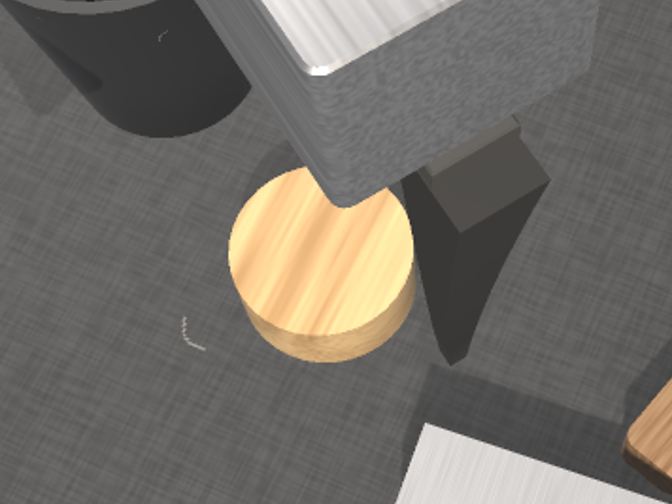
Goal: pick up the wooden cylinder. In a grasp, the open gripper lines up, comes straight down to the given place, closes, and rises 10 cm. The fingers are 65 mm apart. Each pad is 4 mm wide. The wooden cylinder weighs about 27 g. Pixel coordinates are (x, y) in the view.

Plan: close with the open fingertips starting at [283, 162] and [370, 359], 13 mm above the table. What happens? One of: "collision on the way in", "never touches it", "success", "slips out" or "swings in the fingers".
success
